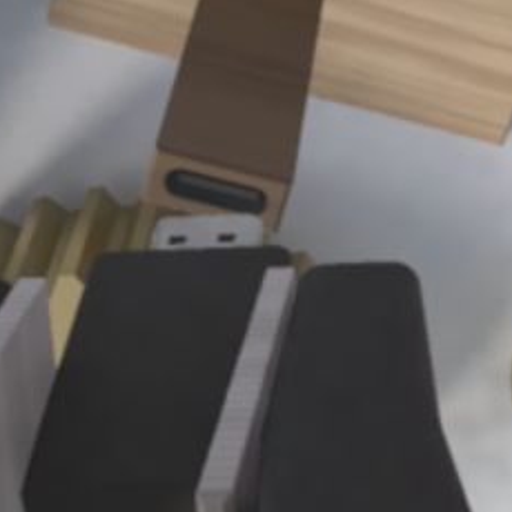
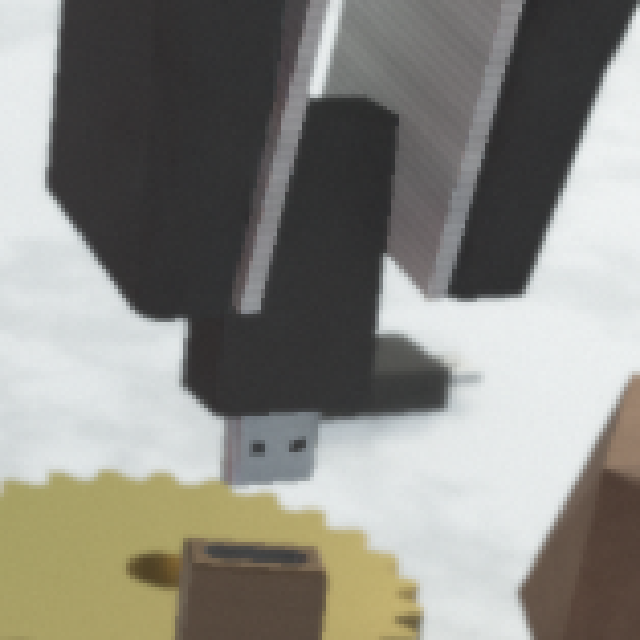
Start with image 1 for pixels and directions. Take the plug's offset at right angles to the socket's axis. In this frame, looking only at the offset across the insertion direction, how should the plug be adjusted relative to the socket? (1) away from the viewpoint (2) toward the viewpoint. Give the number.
1

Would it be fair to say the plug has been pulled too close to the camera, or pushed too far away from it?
pulled

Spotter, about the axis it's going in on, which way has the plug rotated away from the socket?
Counterclockwise

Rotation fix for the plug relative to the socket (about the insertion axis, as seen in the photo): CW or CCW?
CW
